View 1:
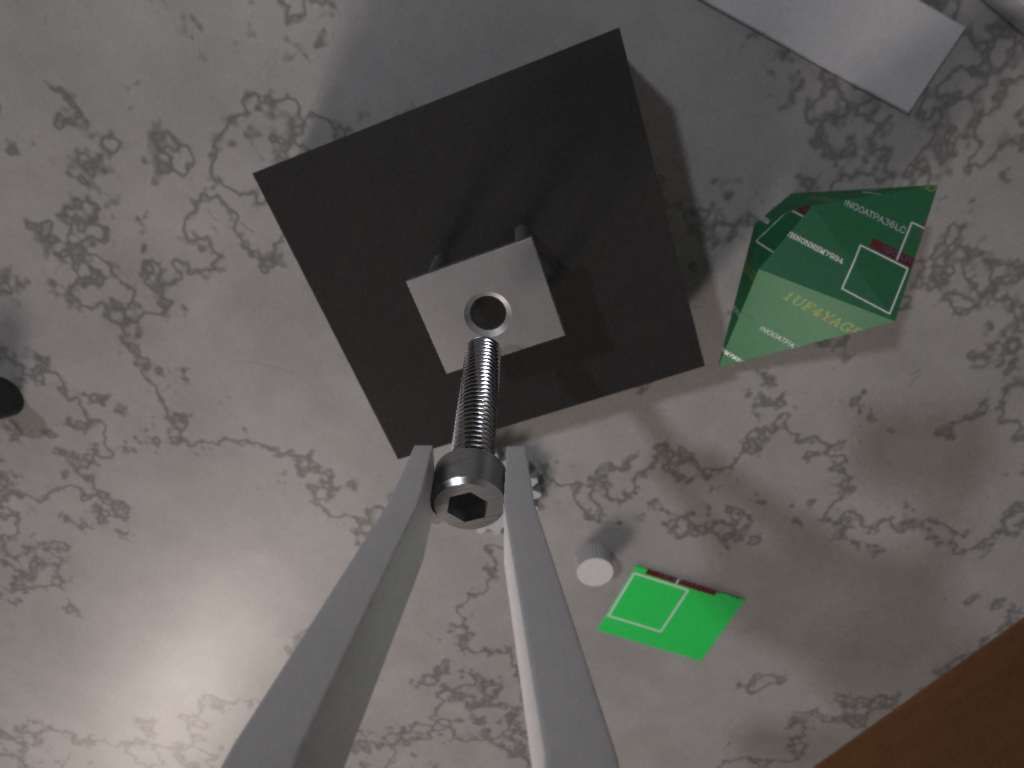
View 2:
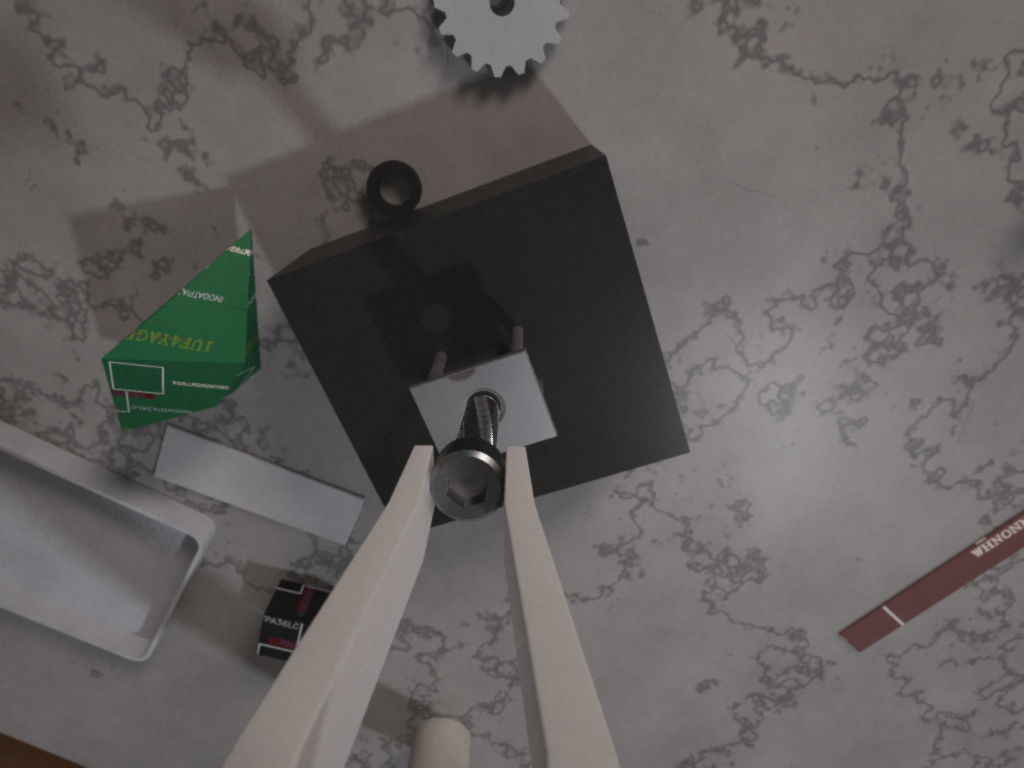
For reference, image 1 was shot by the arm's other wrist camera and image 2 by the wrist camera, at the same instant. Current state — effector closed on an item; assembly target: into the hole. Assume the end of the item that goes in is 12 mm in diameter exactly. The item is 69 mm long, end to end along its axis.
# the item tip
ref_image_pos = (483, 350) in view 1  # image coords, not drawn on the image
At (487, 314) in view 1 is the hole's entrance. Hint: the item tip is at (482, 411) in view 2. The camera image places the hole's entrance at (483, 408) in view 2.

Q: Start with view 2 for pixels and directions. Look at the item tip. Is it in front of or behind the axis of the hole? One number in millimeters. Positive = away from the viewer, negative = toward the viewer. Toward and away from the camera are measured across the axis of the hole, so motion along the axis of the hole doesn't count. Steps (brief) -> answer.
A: View 2: tip at (482, 411), hole at (483, 408)
View 1: tip at (483, 350), hole at (487, 314)
Let g be the gap along the axis, d the offset away from view 2's camera, and s the offset to the right in view 2
s ≈ -0.1 mm
In view 2 it looks 1.1 mm out along the axis: 0.44 g + 0.9 d = 1.1
In view 1 it looks 11.7 mm out along the axis: 0.34 g - 0.94 d + 0.02 s = 11.7
Solving: g = 16.1 mm, d = -6.6 mm
Answer: -6.6

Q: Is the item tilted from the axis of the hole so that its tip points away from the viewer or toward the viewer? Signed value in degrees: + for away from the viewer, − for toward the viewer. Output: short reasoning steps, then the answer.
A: Tip at (482, 411)
50 mm back along its center line: (472, 461)
If it were straight, that would be at (472, 492)
The difference has a component of 29.5 px toward the viewer
At about 3.15 px/mm, that's 29.5 / 3.15 = 9.4 mm
Its tail end leans asin(9.4 / 50) = 11° that way, so its tip points away from the viewer
Answer: +11
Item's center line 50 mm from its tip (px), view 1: (472, 454)
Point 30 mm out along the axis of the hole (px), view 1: (483, 348)
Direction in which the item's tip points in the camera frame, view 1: [0.02, -0.60, 0.80]
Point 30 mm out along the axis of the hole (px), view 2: (478, 448)
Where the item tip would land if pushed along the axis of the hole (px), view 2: (485, 392)
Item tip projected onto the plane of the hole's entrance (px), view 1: (486, 332)
